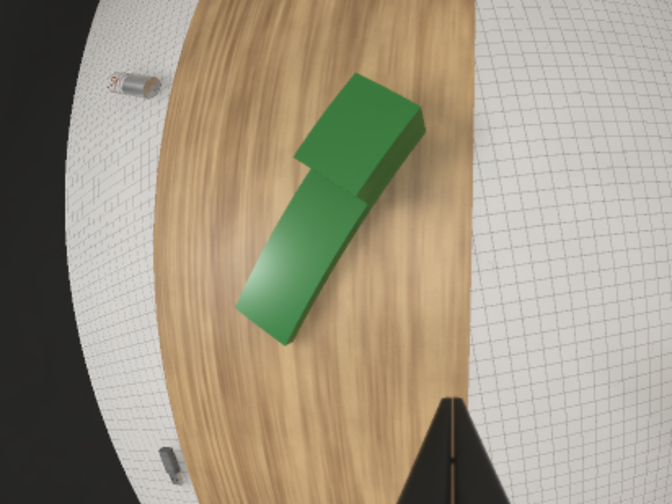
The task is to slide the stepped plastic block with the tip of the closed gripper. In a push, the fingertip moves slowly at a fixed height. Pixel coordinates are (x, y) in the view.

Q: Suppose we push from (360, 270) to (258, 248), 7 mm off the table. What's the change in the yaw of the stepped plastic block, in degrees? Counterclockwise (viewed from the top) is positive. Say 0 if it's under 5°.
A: -31
